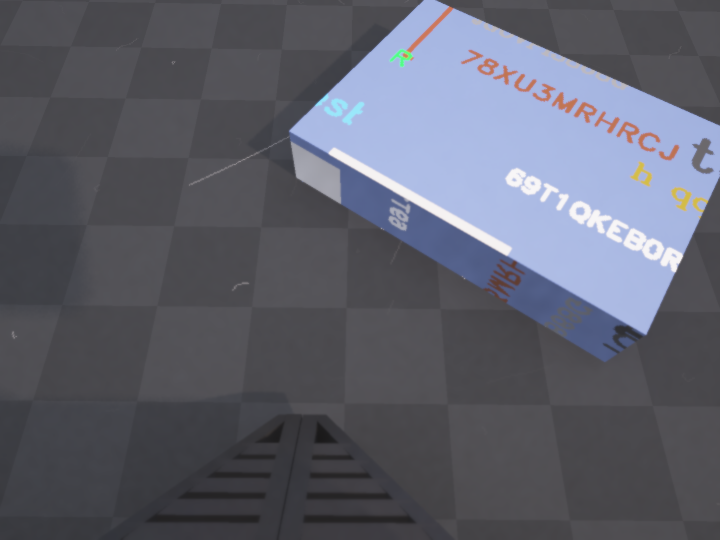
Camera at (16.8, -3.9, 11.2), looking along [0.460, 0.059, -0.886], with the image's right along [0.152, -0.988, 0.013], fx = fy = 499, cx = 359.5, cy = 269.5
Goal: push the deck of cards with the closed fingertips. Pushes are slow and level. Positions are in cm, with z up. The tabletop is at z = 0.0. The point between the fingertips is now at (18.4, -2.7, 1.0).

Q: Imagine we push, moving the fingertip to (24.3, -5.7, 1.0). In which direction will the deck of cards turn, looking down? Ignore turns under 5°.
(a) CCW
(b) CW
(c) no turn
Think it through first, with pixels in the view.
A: The push goes from (302, 431) to (468, 207).
In the view, it goes mostly up.
The center of mass is at (505, 157).
The push's line passes through the center of mass.
Pushing up, through the center of mass, slides it with almost no turn.
Answer: c

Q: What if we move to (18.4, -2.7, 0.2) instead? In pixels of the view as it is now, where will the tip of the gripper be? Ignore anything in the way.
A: (305, 437)

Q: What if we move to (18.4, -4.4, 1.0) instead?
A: (389, 445)

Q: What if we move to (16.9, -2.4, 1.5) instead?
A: (268, 508)

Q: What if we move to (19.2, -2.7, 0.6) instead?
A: (313, 392)

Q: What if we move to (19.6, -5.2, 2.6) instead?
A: (445, 363)
